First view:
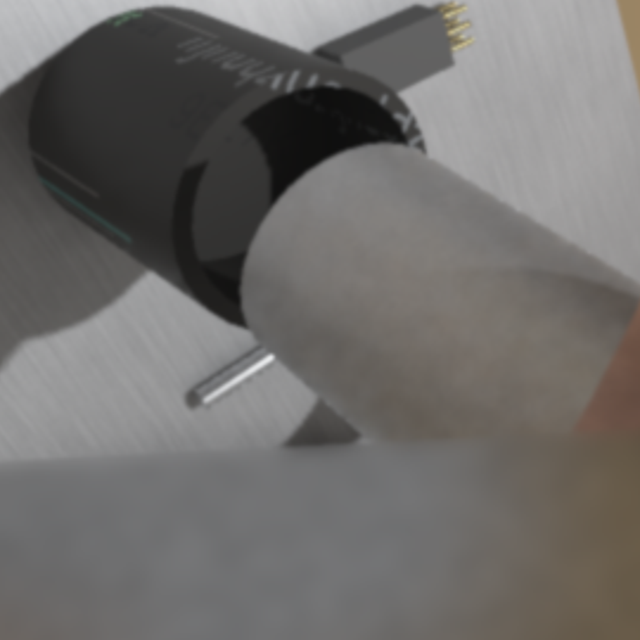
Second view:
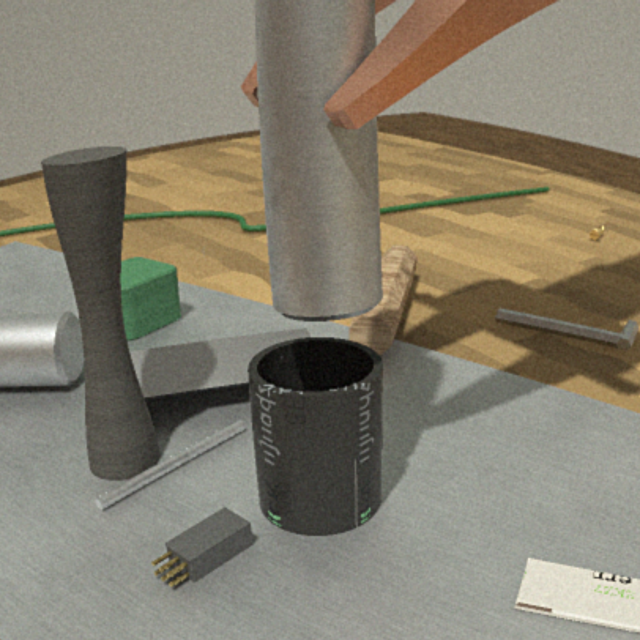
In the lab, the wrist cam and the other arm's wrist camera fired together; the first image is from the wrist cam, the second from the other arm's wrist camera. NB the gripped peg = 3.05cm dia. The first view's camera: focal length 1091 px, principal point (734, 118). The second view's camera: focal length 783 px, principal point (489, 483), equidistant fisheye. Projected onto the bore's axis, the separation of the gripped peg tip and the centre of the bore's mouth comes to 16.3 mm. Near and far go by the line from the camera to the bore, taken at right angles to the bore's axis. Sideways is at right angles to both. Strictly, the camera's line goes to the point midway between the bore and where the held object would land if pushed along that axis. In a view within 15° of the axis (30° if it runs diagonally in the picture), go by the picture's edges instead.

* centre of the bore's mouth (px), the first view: (312, 201)
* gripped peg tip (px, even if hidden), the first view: (348, 249)
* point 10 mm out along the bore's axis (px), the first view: (353, 222)
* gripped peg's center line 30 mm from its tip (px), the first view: (499, 358)
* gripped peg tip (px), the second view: (328, 307)
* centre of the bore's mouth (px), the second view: (315, 364)
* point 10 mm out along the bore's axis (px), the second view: (314, 332)
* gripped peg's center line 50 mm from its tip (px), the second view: (318, 126)
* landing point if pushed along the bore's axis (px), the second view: (328, 360)
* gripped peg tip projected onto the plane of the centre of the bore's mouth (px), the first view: (281, 212)
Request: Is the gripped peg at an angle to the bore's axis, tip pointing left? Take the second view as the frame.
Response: no
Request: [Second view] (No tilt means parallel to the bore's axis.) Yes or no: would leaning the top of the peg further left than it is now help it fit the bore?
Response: no
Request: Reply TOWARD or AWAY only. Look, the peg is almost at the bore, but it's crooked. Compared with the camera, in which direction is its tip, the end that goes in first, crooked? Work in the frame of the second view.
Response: TOWARD
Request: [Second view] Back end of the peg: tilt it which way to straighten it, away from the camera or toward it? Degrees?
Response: Toward the camera, 6°
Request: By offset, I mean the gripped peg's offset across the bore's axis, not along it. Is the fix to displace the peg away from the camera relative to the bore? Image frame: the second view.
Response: No
